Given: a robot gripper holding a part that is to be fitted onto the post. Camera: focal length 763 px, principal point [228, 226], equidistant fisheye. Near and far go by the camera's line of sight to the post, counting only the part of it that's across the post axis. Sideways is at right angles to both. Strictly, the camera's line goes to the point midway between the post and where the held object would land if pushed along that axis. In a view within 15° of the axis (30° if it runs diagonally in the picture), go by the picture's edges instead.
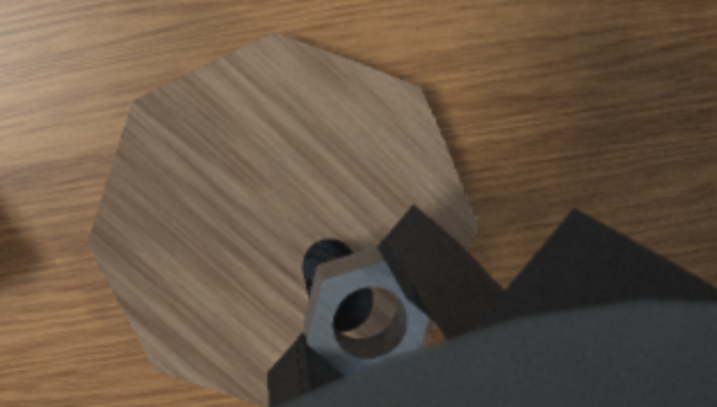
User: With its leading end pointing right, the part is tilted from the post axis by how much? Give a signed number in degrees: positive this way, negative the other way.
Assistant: -1
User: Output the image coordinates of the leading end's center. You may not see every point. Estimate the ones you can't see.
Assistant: [361, 304]
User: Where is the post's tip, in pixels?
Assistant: [342, 303]
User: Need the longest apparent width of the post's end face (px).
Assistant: 63
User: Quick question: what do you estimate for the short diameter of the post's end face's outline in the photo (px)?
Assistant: 59
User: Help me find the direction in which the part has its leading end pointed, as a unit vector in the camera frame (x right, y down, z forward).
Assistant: [0.02, -0.20, 0.98]
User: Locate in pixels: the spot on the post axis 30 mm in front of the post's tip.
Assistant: [363, 368]
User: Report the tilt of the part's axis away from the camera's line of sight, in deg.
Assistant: 20
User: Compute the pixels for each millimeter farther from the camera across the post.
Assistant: 5.2
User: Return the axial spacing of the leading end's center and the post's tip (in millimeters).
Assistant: 2.3
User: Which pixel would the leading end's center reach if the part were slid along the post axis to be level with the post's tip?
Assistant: [360, 300]
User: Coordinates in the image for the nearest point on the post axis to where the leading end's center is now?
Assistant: [343, 307]
